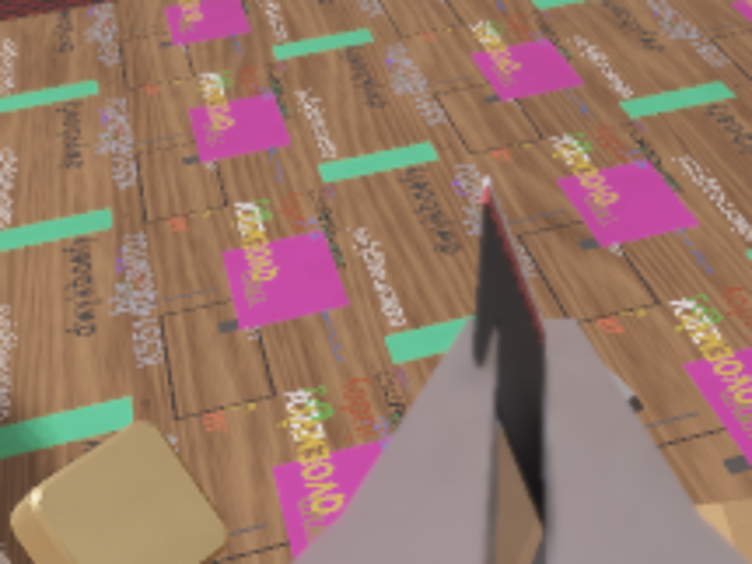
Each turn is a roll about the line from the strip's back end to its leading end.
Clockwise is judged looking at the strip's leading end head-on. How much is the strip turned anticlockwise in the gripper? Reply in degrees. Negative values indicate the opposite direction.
-19.8
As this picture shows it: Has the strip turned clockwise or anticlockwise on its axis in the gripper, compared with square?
Anticlockwise
